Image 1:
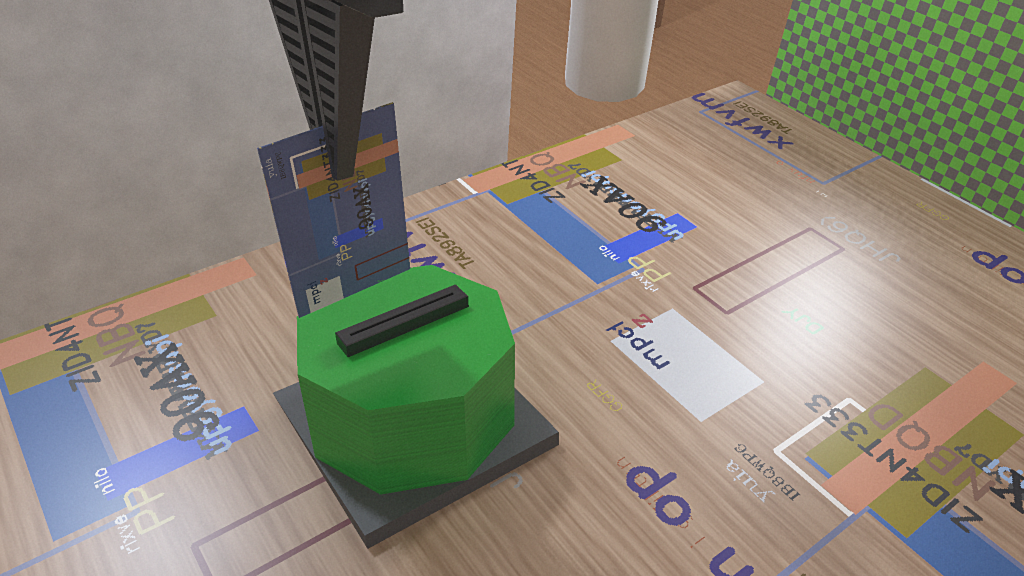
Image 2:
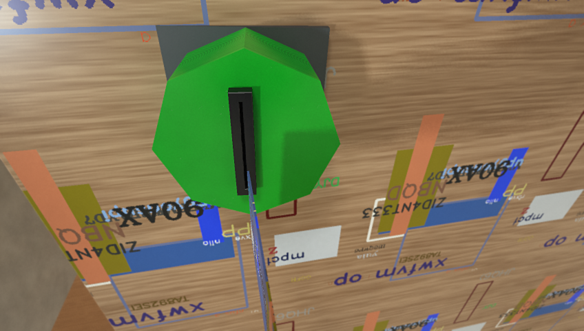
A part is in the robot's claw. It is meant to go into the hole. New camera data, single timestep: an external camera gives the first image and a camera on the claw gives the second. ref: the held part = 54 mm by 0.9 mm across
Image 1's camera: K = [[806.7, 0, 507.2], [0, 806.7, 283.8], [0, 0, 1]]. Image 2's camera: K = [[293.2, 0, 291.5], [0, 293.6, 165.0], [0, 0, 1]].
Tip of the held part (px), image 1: [356, 292]
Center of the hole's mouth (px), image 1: [403, 313]
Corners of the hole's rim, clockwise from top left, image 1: [351, 333], [450, 292], [452, 294], [352, 335]
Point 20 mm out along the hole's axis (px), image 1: [400, 279]
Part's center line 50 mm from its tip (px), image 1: [341, 202]
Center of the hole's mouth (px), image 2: [243, 149]
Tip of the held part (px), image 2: [250, 210]
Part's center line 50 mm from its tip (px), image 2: [265, 302]
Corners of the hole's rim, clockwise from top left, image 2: [239, 103], [242, 103], [247, 188], [245, 188]
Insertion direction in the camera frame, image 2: [-0.12, -0.56, 0.82]
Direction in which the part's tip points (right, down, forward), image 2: [-0.22, -0.61, 0.76]
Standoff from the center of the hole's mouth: 24 mm
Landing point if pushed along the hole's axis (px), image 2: [250, 182]
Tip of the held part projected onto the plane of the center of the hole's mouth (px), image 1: [362, 334]

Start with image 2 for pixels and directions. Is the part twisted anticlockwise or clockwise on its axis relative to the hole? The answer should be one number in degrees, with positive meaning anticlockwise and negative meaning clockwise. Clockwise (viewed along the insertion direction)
0

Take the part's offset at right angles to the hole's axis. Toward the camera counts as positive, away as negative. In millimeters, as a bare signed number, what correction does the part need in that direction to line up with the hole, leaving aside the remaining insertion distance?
23

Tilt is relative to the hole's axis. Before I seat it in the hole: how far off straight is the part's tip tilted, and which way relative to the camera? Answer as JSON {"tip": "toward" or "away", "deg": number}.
{"tip": "toward", "deg": 3}

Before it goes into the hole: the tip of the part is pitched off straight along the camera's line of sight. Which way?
Toward the lens

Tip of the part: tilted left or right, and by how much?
Left by 7°

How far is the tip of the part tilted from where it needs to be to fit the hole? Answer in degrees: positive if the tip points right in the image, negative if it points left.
-7°

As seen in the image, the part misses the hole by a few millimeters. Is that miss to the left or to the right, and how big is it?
To the right, 4 mm

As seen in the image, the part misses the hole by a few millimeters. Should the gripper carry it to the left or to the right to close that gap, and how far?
To the left, 4 mm

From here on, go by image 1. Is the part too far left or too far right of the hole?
left

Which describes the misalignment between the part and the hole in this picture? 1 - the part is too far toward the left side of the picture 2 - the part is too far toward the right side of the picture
1
